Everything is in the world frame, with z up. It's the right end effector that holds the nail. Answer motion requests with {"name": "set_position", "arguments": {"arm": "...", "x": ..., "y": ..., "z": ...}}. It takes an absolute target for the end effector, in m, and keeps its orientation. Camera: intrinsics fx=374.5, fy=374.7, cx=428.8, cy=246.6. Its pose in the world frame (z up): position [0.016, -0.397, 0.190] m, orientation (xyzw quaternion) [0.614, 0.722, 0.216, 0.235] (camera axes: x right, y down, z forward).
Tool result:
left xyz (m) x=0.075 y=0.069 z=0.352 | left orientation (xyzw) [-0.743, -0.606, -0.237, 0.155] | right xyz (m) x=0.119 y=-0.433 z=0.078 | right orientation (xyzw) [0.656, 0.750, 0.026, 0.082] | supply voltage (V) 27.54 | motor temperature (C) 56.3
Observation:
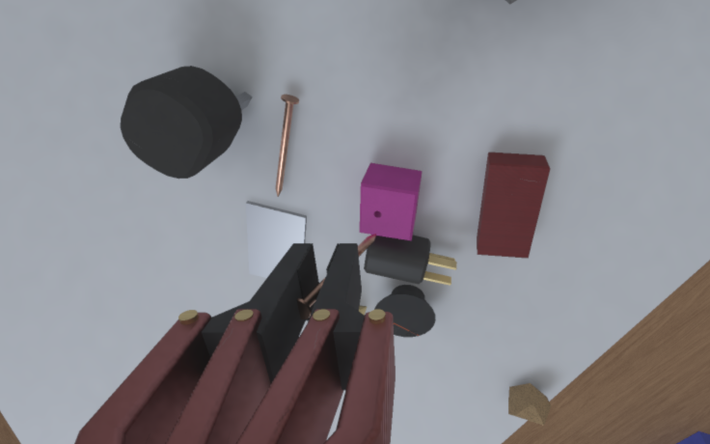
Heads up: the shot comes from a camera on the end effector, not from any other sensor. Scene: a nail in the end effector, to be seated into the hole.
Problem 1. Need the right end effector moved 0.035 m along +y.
{"name": "set_position", "arguments": {"arm": "right", "x": 0.119, "y": -0.398, "z": 0.078}}
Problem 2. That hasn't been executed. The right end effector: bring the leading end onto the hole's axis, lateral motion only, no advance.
{"name": "set_position", "arguments": {"arm": "right", "x": 0.121, "y": -0.436, "z": 0.078}}
